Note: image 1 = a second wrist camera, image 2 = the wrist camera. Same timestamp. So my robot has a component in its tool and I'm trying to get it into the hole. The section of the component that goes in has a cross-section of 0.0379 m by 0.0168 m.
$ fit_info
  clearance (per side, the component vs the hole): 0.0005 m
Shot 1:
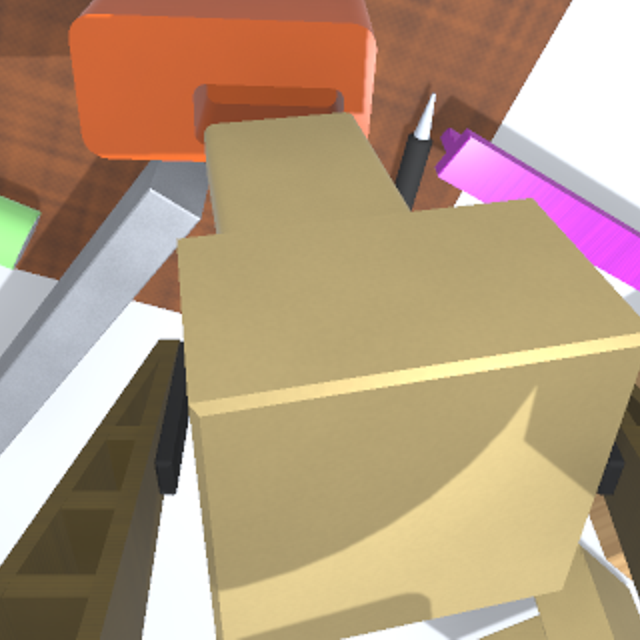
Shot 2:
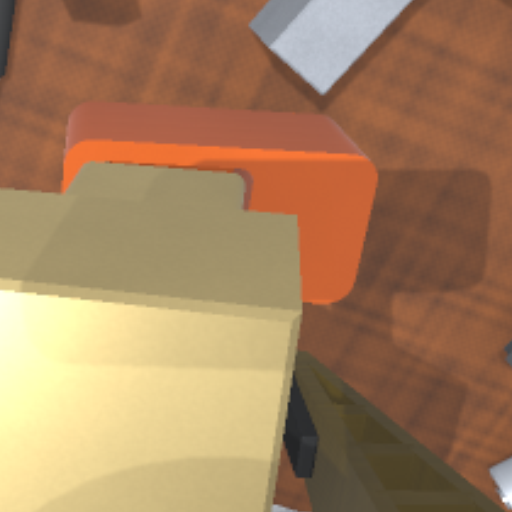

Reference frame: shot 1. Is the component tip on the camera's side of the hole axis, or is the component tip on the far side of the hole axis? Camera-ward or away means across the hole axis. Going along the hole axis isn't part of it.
far side
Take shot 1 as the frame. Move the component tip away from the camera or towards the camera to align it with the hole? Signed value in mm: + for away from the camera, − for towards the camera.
-3.1
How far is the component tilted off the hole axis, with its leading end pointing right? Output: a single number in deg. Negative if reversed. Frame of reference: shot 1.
-11
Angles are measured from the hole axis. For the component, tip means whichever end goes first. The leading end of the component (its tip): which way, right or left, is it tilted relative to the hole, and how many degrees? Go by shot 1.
Left, 11°
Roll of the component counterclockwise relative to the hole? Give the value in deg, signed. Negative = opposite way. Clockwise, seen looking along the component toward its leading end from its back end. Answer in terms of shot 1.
2
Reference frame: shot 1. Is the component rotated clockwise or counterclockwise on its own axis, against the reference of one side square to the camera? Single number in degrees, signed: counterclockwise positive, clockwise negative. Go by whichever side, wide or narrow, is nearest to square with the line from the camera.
-17
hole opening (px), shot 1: (268, 117)
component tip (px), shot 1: (281, 148)
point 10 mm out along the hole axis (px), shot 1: (266, 135)
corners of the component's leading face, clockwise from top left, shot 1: (203, 124), (355, 111), (353, 169), (207, 184)
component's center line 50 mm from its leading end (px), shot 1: (327, 273)
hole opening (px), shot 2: (170, 199)
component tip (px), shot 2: (159, 201)
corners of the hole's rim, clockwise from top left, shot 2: (93, 160), (255, 169), (244, 237), (89, 229)
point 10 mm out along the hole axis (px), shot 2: (174, 215)
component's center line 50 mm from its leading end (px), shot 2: (124, 299)
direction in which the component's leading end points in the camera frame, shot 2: [0.19, -0.44, 0.87]
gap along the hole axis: 10.3 mm
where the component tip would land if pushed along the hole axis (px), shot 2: (157, 186)
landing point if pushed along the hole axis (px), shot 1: (282, 129)
